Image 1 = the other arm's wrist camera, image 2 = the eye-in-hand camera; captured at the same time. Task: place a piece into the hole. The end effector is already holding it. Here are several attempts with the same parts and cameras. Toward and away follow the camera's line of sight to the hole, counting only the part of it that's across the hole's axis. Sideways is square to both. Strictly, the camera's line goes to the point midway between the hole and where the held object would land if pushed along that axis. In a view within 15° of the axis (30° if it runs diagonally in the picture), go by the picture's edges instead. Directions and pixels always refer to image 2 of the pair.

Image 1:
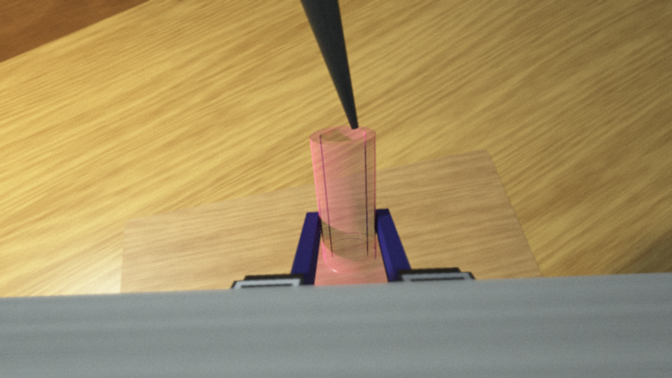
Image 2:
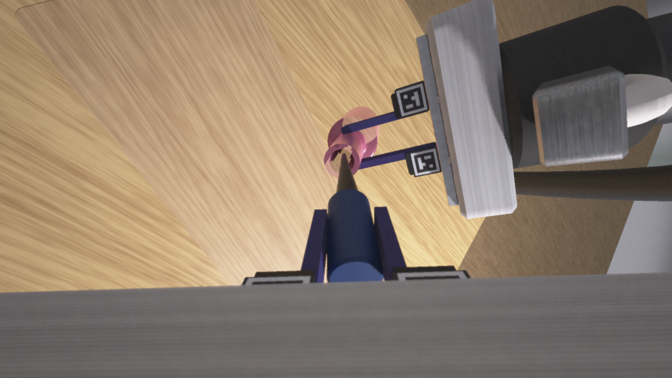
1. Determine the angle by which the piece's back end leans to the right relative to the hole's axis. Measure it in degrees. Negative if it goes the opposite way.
+14
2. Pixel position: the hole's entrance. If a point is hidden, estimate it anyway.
[341, 161]
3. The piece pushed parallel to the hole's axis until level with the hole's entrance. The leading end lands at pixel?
[344, 153]

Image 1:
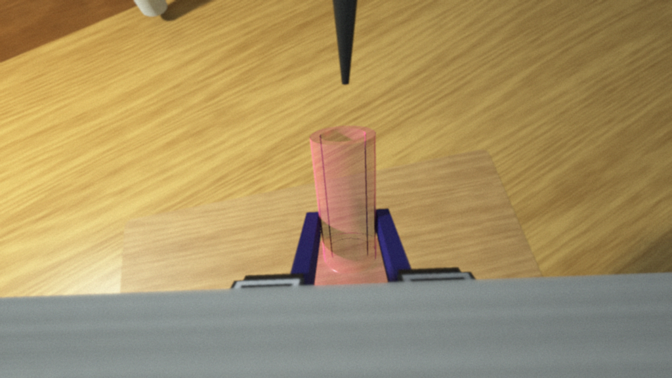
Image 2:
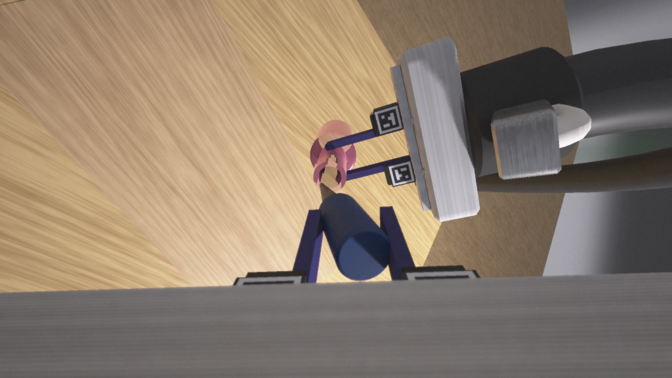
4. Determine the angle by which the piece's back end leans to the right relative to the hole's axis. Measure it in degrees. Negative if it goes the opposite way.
+11
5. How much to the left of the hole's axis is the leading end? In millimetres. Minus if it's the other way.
+4
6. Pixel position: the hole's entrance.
[329, 177]
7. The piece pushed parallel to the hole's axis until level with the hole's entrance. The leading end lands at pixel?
[323, 176]

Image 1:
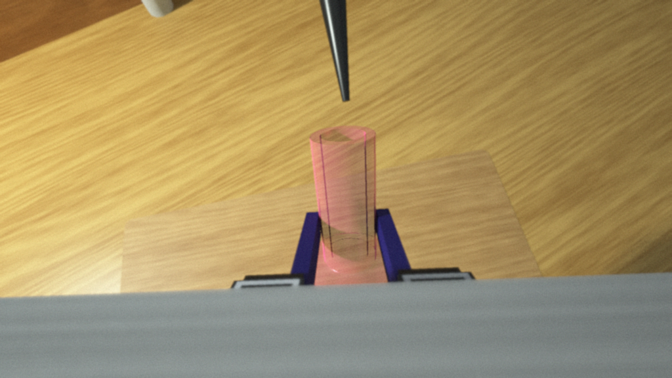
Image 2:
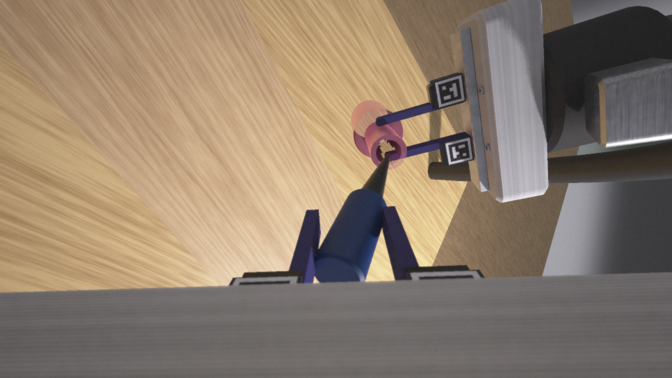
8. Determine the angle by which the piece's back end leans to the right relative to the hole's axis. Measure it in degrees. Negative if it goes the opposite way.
-21
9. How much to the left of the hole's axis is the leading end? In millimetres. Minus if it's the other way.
+1
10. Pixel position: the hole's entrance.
[388, 152]
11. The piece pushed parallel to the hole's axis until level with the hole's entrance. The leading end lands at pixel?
[385, 150]

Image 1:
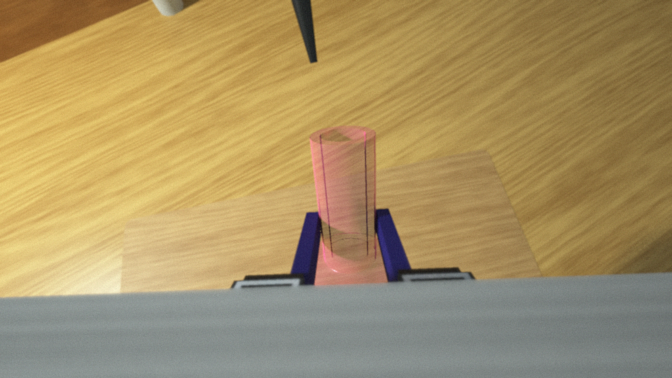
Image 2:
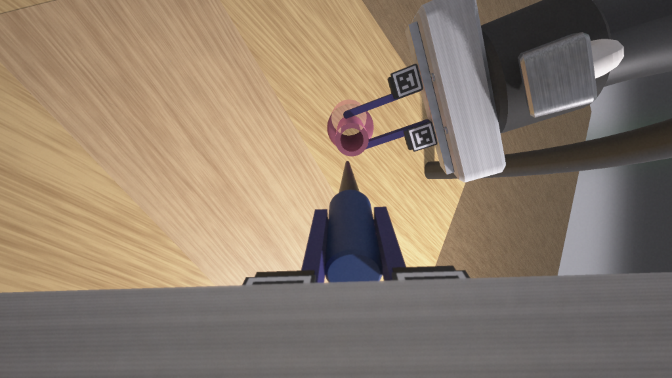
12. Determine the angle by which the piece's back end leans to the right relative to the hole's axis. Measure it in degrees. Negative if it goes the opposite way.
+1
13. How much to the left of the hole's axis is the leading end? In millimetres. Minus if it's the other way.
+3
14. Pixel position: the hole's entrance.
[351, 140]
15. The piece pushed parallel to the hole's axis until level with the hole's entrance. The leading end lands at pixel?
[347, 154]

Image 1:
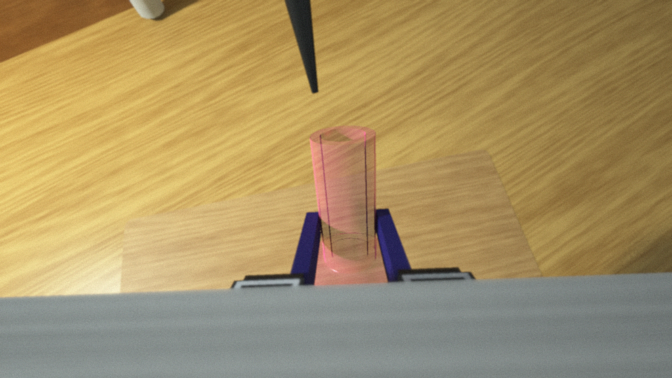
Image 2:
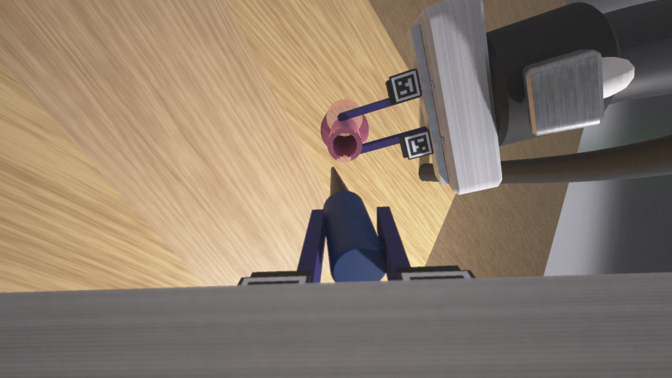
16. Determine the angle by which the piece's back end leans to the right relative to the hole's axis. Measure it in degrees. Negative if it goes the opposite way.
+7
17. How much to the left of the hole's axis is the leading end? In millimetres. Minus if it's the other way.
+7
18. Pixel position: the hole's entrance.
[344, 145]
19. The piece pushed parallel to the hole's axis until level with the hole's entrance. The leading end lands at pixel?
[333, 162]

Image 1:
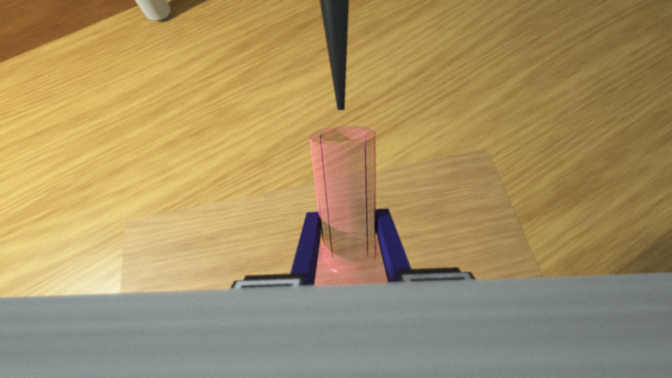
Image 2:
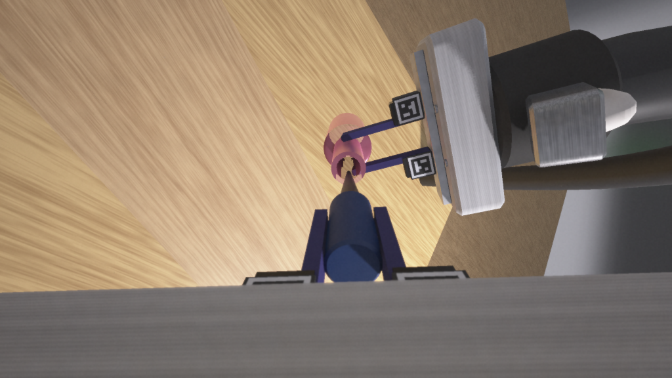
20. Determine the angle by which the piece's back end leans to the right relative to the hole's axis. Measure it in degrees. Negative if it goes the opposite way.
0
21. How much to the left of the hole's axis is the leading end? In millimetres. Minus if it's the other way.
0
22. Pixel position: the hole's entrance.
[348, 168]
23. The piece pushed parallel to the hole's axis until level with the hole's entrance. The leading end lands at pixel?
[348, 168]
